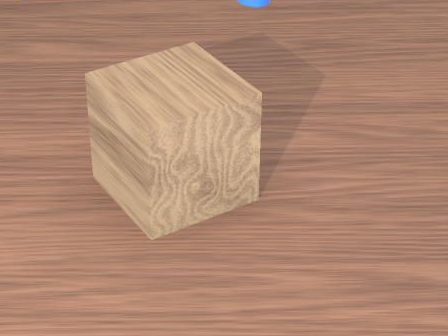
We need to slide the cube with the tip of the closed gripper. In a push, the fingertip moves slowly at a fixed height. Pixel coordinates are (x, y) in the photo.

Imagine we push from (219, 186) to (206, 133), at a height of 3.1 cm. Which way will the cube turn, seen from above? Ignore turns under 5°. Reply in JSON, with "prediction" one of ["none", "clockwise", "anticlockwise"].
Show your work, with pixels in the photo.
In the photo, it goes mostly up.
The center of mass is at (173, 137).
The push's line passes right of the center of mass.
Pushing up, right of the center of mass, turns it counterclockwise.
Answer: {"prediction": "anticlockwise"}
